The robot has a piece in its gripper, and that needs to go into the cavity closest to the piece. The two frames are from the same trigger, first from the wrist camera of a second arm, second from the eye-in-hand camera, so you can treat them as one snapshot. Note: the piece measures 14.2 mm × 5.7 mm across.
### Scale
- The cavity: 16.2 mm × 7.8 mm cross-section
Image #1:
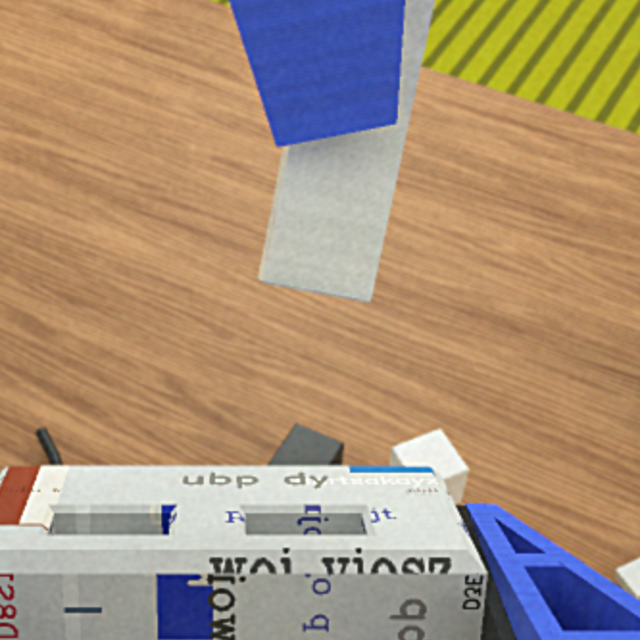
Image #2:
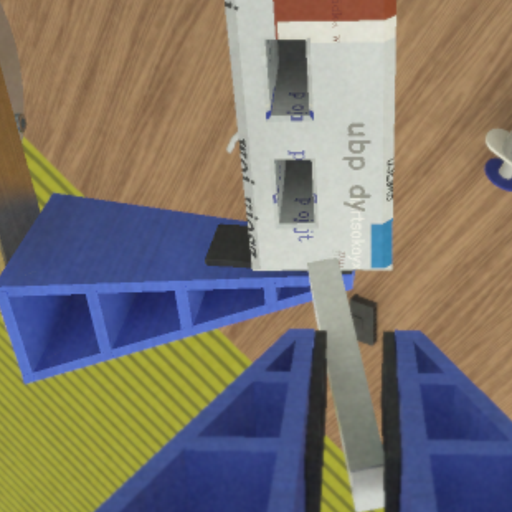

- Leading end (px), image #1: (313, 291)
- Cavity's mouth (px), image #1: (305, 519)
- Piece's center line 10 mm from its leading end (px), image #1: (328, 214)
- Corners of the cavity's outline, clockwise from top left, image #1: (244, 507), (361, 507), (369, 532), (245, 532)
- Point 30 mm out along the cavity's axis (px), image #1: (312, 301)
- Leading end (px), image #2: (325, 283)
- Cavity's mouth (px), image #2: (294, 194)
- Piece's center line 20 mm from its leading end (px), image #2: (344, 369)
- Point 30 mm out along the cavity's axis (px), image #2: (286, 283)
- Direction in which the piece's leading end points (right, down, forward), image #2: [-0.18, -0.76, 0.63]
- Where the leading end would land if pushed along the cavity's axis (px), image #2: (329, 196)
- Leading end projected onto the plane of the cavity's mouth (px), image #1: (306, 497)

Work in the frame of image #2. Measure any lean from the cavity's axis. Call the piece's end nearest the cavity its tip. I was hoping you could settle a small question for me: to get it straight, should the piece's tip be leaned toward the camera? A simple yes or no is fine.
No

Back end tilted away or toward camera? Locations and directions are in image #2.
away

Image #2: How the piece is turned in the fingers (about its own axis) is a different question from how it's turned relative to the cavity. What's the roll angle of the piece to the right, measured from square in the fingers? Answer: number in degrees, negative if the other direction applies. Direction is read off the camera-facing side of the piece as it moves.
-4

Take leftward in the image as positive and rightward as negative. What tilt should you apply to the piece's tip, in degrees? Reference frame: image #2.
-12°

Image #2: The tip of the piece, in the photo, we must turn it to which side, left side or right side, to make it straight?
right

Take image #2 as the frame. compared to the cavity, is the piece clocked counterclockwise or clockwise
counterclockwise

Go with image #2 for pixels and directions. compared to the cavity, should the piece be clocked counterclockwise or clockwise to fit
clockwise

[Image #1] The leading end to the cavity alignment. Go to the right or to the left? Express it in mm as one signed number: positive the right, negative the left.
0.0

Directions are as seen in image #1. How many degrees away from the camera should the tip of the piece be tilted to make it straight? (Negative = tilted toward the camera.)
12°

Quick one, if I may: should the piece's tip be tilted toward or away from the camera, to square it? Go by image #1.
Away
